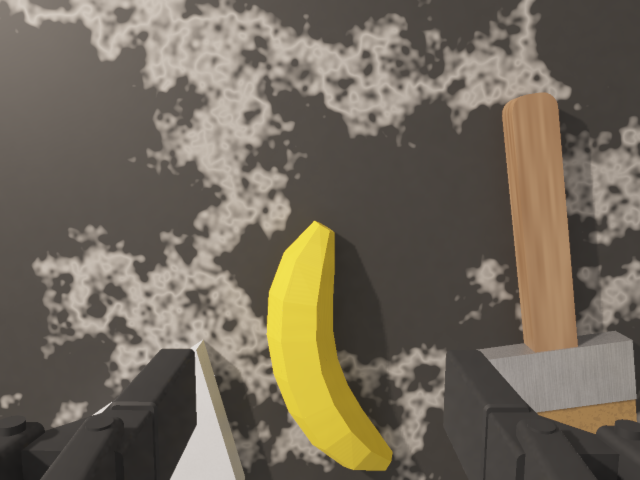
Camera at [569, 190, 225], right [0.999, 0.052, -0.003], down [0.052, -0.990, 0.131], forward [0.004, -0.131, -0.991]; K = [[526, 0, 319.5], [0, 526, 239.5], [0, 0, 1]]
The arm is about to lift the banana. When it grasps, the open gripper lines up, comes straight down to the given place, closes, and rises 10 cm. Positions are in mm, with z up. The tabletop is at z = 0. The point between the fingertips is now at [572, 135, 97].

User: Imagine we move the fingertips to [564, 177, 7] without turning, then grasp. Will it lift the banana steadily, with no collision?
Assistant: No

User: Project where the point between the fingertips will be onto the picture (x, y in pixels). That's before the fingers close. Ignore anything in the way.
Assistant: [306, 201]

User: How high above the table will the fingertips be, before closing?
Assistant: 7 mm
